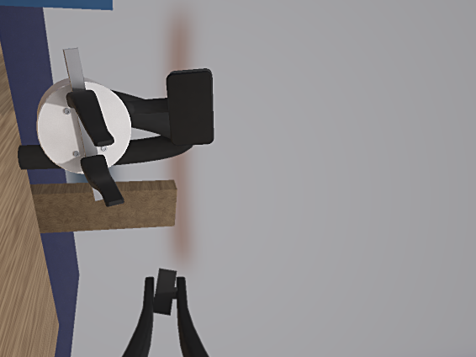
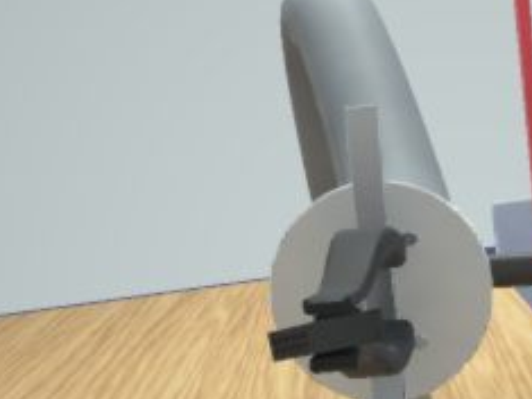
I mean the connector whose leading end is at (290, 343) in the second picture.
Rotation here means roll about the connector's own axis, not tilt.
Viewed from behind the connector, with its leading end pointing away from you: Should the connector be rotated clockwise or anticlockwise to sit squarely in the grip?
Anticlockwise
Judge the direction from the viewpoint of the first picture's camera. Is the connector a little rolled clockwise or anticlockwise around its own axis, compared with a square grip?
Clockwise
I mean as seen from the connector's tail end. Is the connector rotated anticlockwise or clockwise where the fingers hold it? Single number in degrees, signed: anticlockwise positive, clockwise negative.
-9
